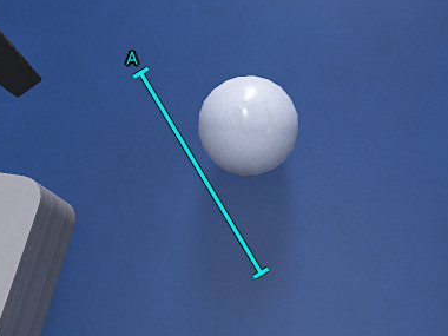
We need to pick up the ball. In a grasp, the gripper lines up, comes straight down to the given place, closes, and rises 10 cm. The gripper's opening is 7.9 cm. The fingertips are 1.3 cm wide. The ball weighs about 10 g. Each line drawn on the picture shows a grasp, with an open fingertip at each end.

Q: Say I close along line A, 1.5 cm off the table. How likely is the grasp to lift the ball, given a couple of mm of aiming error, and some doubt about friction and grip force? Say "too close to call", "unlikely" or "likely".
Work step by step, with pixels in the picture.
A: Open fingertips: (140, 72) and (261, 273)
Way in: clear.
The fingers overlap it by 0.8 cm from their tips.
They only catch its edge, so the first finger pushes it aside.
Answer: unlikely
